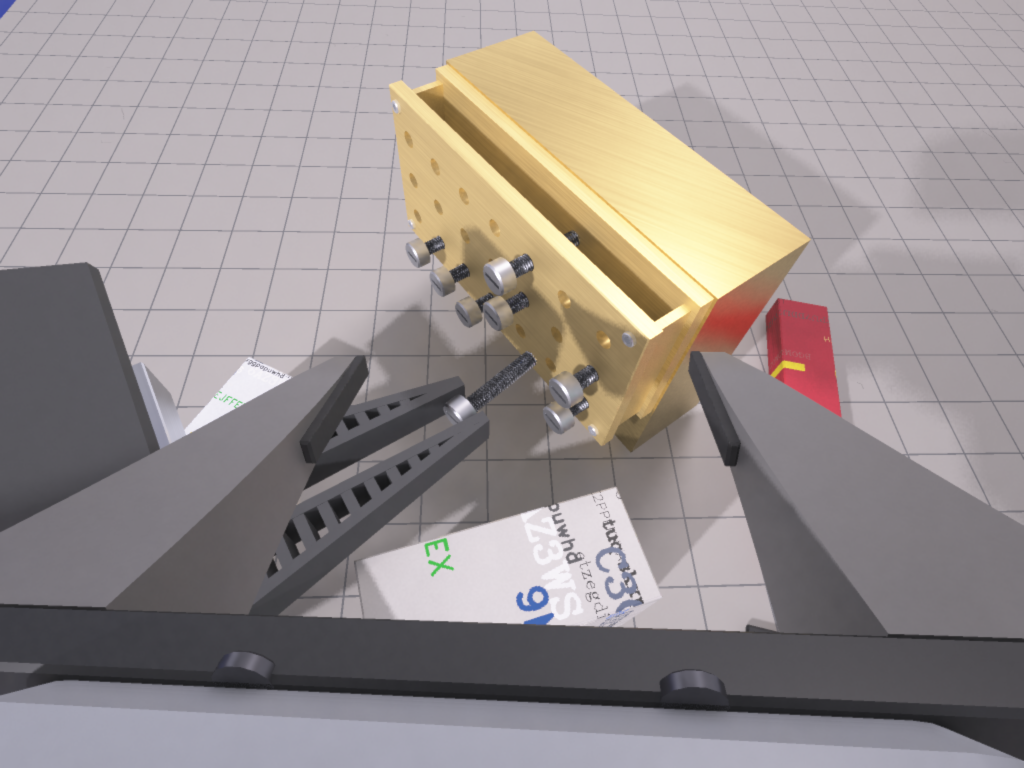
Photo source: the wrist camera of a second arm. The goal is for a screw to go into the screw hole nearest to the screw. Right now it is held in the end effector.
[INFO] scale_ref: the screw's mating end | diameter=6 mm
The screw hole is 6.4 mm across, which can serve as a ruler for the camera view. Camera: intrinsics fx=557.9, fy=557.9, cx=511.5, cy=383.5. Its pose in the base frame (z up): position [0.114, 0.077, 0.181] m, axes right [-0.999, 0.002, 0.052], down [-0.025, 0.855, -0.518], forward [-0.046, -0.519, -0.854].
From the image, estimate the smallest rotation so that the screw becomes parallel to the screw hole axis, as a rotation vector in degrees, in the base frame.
[0, 0, -8]
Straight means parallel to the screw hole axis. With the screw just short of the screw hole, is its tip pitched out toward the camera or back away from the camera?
Back away from the camera
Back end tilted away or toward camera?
toward
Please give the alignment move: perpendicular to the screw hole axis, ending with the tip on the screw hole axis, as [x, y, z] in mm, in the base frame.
[0.9, -1.3, 2.1]
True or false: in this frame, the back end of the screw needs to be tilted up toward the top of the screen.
True
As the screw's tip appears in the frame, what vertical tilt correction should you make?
Tip tilted down
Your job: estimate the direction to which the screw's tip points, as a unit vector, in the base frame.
[-0.72, -0.69, 0.01]
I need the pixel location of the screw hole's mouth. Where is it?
[556, 334]
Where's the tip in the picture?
[531, 357]
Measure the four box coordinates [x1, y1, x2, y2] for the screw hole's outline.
[551, 326, 562, 343]
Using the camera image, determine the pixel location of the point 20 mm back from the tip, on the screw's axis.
[488, 391]
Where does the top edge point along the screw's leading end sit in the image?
[526, 351]
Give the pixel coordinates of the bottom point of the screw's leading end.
[536, 364]
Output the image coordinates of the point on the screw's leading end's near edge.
[534, 355]
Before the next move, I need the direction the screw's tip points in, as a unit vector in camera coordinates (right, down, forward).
[0.72, -0.58, 0.39]
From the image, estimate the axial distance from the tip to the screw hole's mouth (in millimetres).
12.3
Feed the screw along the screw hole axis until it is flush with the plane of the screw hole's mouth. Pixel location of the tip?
[558, 341]
